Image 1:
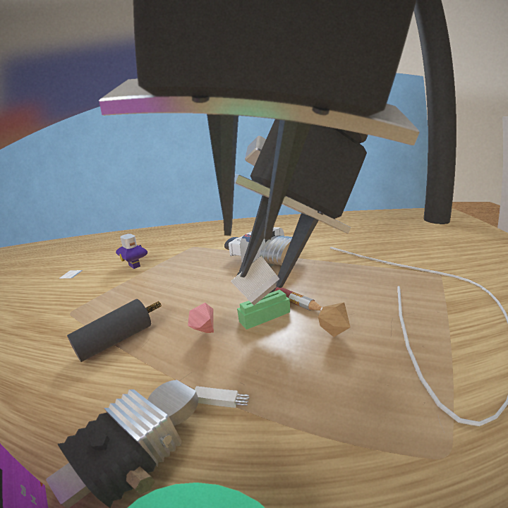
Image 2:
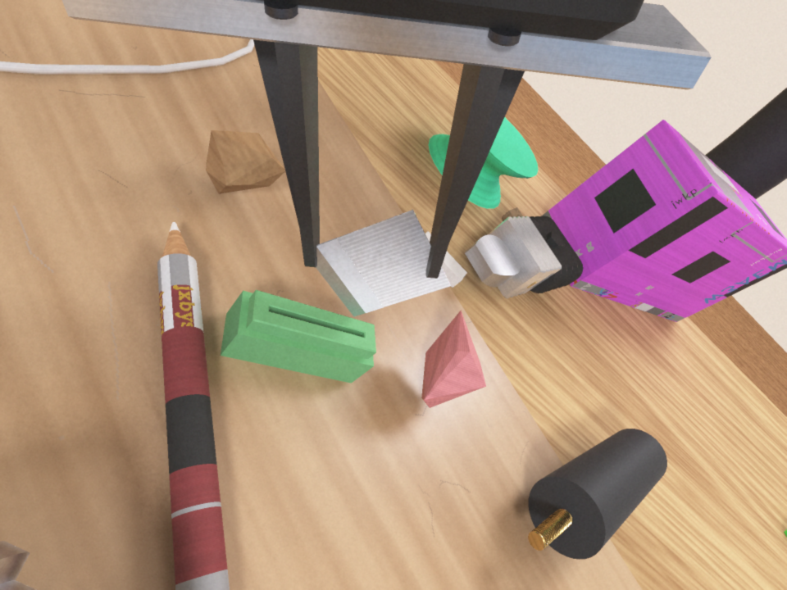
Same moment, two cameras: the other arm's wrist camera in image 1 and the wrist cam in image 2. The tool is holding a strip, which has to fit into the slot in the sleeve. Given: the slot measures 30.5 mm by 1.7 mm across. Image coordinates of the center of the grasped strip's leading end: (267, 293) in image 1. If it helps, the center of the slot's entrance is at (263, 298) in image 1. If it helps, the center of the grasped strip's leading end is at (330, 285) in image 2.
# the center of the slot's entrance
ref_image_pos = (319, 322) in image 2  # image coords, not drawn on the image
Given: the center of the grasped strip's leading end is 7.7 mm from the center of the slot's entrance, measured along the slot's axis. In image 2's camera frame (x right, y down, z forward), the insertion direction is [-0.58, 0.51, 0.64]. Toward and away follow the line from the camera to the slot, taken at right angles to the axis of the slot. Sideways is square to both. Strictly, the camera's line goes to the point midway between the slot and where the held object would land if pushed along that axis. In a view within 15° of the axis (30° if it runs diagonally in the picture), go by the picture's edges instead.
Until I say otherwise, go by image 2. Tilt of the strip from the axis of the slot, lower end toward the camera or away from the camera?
toward
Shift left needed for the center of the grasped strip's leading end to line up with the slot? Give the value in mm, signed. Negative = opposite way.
-5.1
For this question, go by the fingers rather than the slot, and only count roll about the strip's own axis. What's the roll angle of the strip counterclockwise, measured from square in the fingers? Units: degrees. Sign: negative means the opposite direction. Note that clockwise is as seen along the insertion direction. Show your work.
Across its lower end, its midline runs from (304, 252) to (352, 314)
Square in the fingers, that would run from (305, 249) to (352, 318)
So it's rolled about 6° counterclockwise
Answer: 6
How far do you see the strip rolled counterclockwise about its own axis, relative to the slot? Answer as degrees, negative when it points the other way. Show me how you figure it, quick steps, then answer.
Across its lower end, its midline runs from (304, 252) to (352, 314)
Matched to the slot, that would run from (304, 258) to (352, 309)
So it's rolled about 9° clockwise
Answer: -9
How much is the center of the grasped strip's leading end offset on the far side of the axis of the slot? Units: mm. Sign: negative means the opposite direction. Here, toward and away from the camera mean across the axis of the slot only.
5.8
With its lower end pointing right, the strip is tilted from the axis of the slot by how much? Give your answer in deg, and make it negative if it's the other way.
-25
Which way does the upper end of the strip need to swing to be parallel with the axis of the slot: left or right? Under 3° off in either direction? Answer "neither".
left
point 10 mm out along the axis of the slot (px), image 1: (262, 288)
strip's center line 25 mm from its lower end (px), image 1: (250, 273)
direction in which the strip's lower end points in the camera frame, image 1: [0.53, 0.67, 0.52]
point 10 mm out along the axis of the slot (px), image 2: (337, 304)
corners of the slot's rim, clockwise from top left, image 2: (269, 305), (364, 332), (364, 337), (269, 310)
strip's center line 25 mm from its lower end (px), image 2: (411, 258)
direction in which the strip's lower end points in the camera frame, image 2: [-0.92, 0.29, 0.27]
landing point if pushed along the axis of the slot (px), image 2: (317, 299)
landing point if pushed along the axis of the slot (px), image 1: (268, 302)
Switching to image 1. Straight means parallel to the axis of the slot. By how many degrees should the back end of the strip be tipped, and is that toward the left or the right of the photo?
27°, toward the right.
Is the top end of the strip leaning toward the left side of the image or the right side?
Left side
